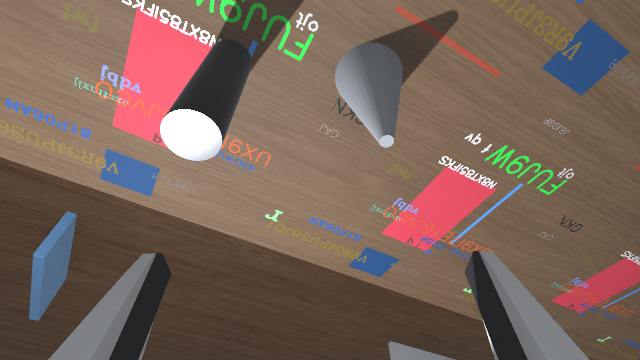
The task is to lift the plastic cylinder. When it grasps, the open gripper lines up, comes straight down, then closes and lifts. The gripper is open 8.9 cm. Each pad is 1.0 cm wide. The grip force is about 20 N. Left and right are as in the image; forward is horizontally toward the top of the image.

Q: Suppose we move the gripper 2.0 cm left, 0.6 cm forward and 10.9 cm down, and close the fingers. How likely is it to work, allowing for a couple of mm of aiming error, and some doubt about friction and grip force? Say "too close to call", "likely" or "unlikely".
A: unlikely

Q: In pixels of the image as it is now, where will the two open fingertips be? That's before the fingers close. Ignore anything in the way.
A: (194, 85) and (363, 84)

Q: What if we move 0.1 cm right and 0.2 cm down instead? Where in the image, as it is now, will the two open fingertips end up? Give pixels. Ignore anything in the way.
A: (175, 256) and (470, 254)

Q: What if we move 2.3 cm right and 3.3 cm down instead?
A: (260, 189) and (500, 187)

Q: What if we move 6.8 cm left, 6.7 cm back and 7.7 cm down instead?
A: (125, 227) and (277, 226)

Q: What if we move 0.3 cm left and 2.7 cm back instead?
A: (181, 311) and (439, 309)
